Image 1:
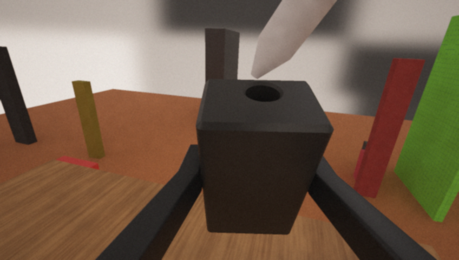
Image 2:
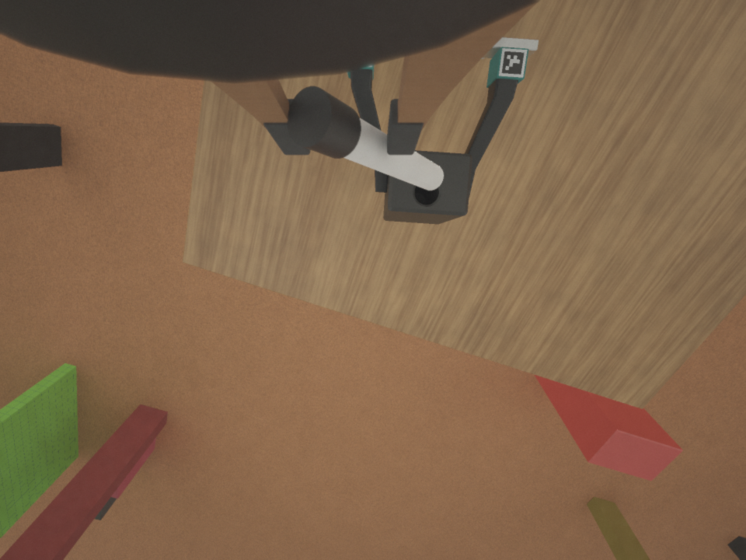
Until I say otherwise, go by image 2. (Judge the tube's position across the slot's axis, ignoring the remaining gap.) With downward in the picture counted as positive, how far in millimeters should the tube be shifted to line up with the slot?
+4.7 mm

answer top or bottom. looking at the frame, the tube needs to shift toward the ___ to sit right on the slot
bottom

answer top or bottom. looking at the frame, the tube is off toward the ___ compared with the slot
top

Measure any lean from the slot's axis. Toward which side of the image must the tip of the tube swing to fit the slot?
Left

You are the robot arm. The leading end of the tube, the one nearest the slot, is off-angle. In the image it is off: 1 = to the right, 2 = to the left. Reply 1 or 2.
1

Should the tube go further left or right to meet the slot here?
left
